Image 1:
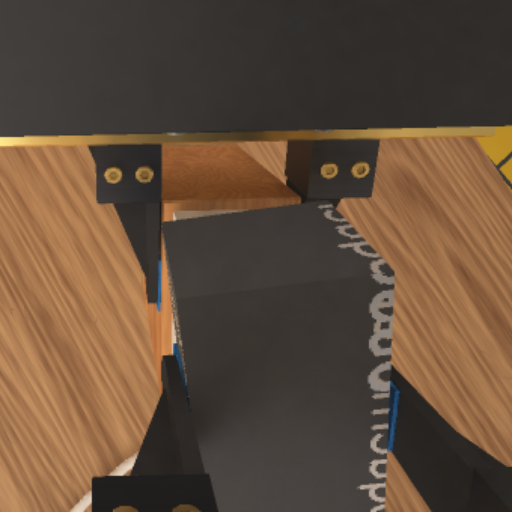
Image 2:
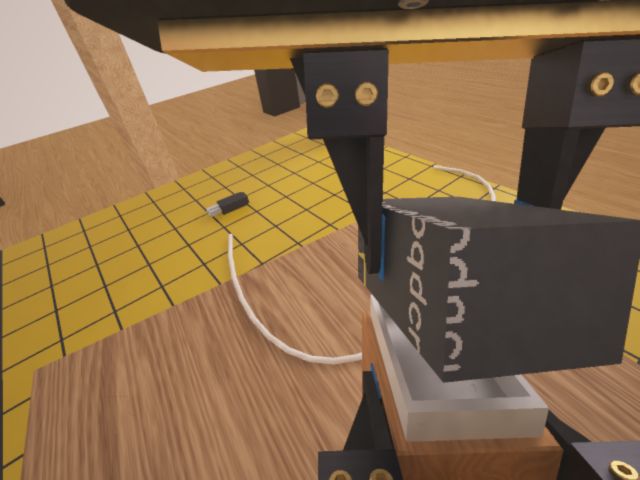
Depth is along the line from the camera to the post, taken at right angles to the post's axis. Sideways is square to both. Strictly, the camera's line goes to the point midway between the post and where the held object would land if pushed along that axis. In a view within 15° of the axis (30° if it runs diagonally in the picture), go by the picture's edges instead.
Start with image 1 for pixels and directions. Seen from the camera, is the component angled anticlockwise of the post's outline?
Yes

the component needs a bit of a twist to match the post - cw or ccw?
cw

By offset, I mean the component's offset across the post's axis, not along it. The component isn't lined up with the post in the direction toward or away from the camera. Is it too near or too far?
Too near

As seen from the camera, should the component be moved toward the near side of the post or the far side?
far

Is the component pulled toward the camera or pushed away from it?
pulled

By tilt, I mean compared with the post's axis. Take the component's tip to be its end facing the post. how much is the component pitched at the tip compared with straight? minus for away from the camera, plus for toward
+6°

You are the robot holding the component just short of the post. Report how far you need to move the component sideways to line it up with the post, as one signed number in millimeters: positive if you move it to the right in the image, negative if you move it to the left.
-3.0 mm

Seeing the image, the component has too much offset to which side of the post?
The right

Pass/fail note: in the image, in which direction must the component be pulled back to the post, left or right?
Left

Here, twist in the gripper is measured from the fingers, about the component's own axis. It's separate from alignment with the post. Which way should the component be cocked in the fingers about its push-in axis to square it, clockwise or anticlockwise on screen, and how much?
clockwise, 8°

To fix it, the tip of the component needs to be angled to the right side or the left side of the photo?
It needs to be angled to the left side.
